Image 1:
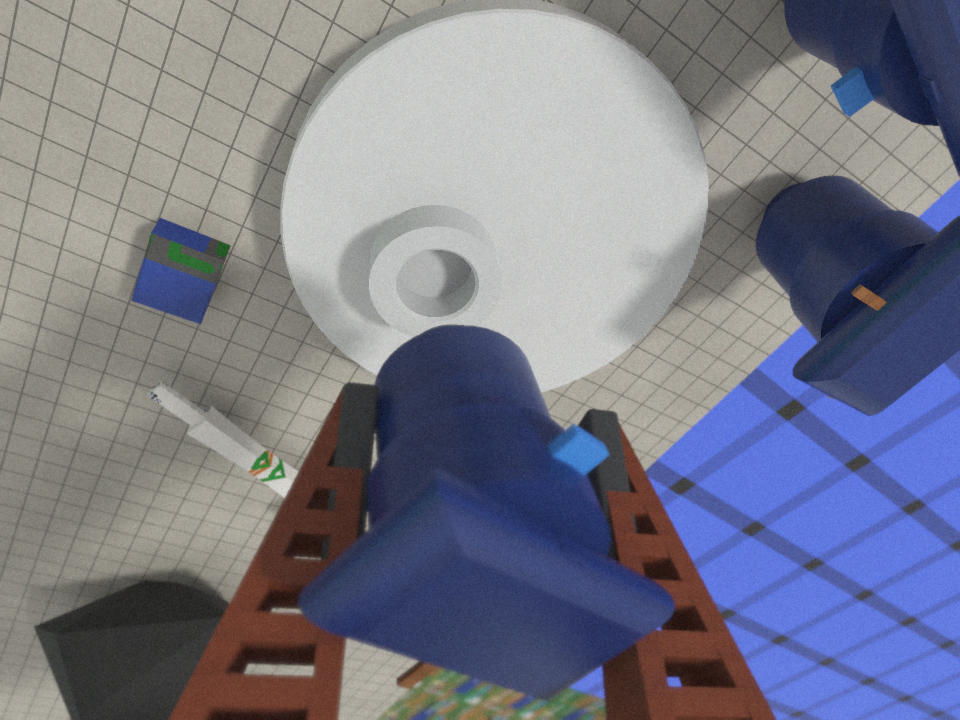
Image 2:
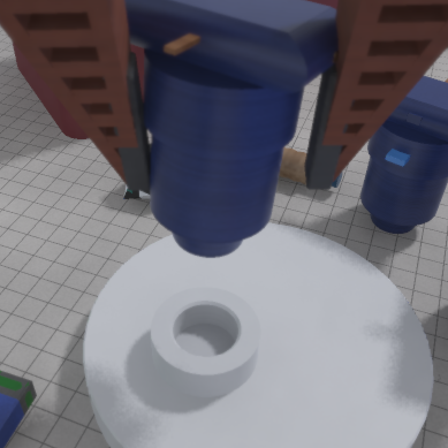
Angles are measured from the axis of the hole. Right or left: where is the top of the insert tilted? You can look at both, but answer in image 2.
right
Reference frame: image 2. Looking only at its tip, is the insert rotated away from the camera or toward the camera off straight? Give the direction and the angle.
Toward the camera, 3°
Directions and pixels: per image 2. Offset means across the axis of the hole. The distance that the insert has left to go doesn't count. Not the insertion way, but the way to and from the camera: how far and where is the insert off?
3.3 mm too far from the camera
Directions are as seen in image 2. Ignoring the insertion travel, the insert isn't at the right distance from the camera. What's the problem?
It's too far from the camera.
